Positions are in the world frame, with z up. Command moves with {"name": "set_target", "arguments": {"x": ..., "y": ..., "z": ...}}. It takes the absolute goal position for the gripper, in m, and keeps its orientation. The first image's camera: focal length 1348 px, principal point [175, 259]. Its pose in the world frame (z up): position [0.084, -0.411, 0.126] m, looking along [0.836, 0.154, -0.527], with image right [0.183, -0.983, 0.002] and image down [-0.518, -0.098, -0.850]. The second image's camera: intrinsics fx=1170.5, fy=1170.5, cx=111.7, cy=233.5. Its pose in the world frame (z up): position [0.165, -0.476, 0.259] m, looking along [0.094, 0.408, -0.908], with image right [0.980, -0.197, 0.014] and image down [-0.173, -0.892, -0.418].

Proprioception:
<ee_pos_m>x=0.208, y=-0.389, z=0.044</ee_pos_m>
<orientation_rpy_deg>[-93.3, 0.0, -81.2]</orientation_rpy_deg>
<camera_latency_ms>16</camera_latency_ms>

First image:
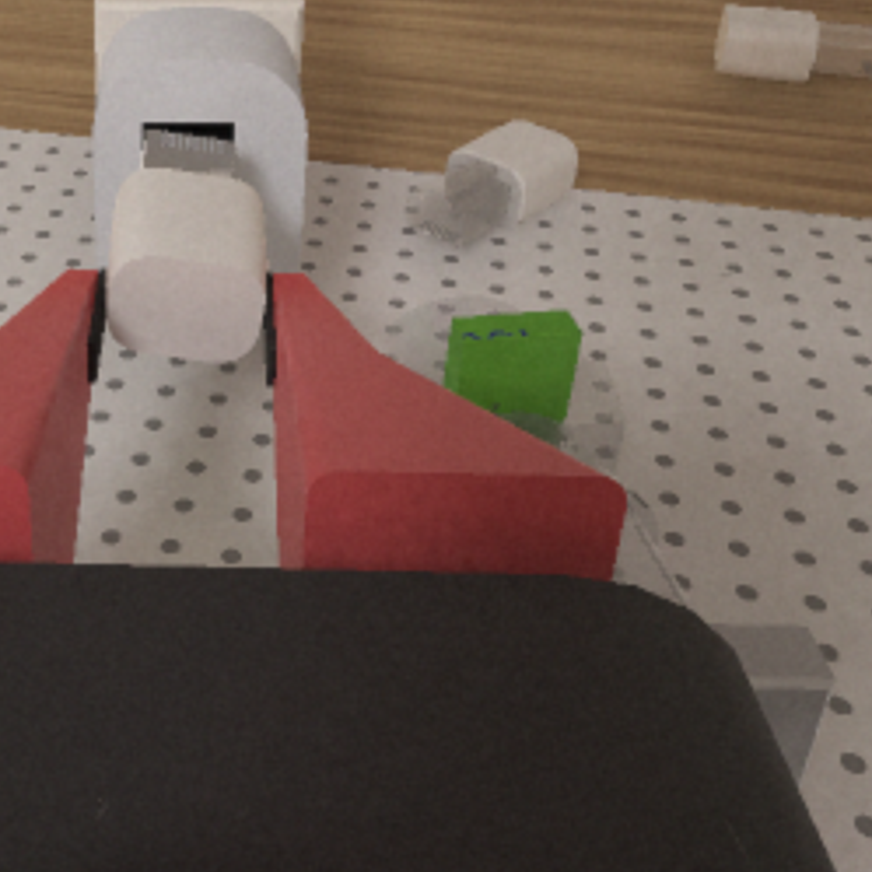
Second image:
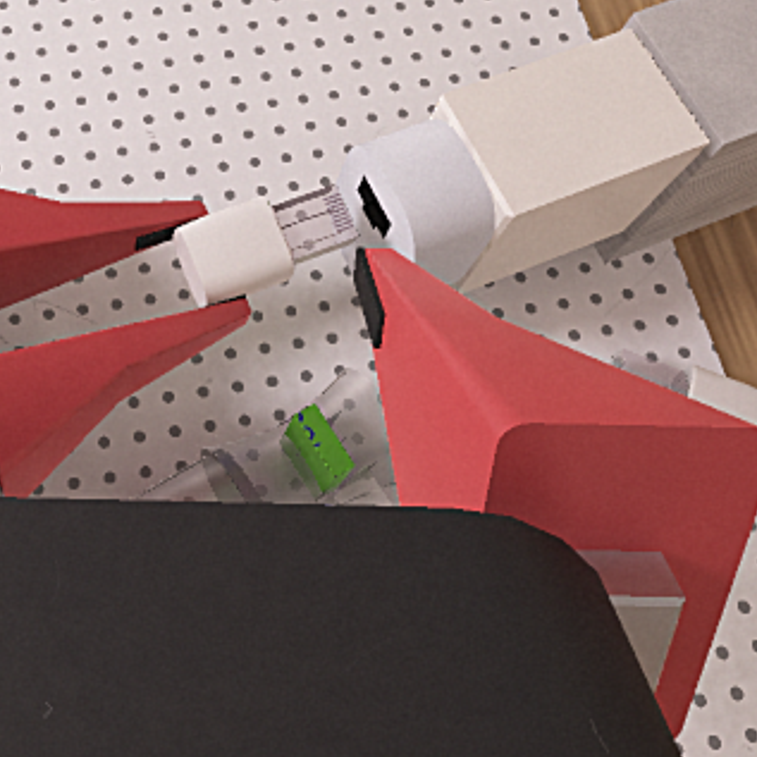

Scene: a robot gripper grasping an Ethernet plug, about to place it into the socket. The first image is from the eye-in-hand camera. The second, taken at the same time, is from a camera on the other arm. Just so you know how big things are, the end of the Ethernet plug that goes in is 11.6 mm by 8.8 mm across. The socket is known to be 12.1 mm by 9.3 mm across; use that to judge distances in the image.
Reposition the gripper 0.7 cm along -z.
{"name": "set_target", "arguments": {"x": 0.208, "y": -0.389, "z": 0.037}}
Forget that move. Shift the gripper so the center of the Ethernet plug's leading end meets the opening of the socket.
{"name": "set_target", "arguments": {"x": 0.215, "y": -0.388, "z": 0.042}}
